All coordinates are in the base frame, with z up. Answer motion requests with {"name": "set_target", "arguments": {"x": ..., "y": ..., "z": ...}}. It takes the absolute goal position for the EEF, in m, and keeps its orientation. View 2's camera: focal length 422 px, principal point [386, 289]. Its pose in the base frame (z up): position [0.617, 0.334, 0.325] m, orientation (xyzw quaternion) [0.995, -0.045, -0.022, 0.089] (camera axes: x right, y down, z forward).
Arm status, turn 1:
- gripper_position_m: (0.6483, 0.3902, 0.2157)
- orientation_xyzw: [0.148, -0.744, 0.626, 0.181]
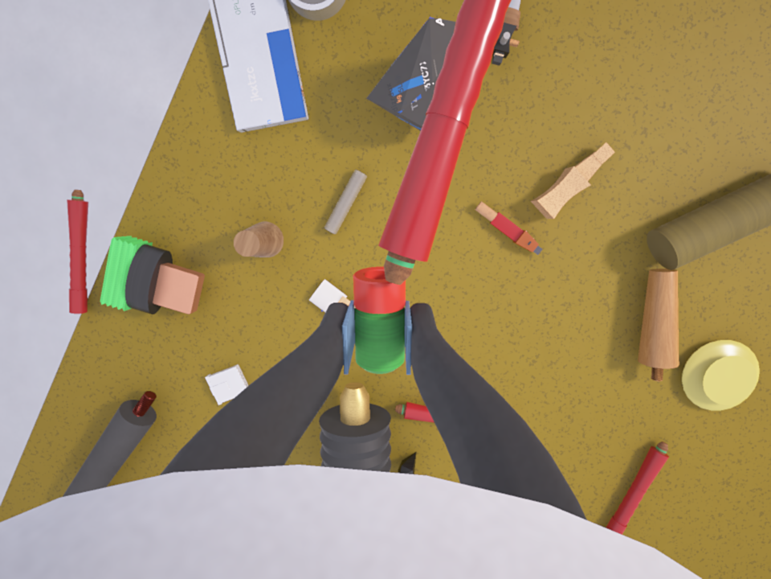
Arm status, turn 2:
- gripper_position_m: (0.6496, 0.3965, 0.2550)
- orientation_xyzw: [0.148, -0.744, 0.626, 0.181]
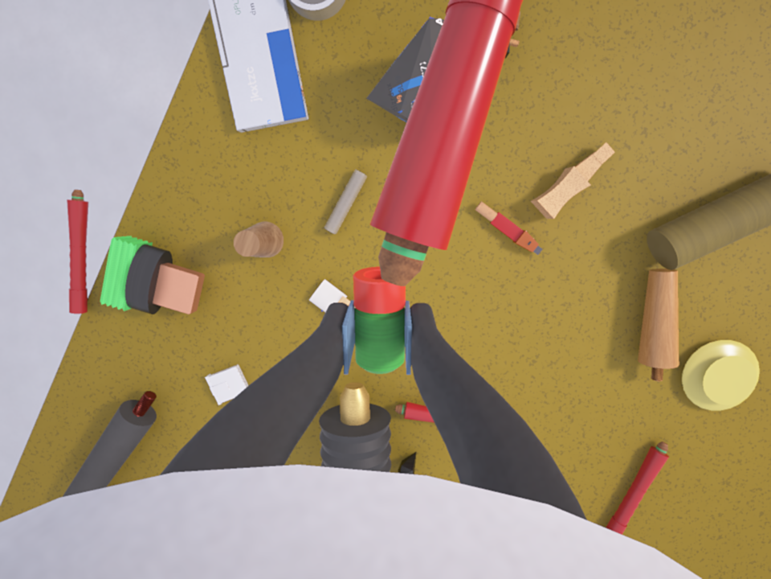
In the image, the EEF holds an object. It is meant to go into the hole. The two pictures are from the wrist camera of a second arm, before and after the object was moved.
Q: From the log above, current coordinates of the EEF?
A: (0.6496, 0.3965, 0.2550)
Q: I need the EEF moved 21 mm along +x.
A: {"name": "set_target", "arguments": {"x": 0.6706, "y": 0.3965, "z": 0.2550}}
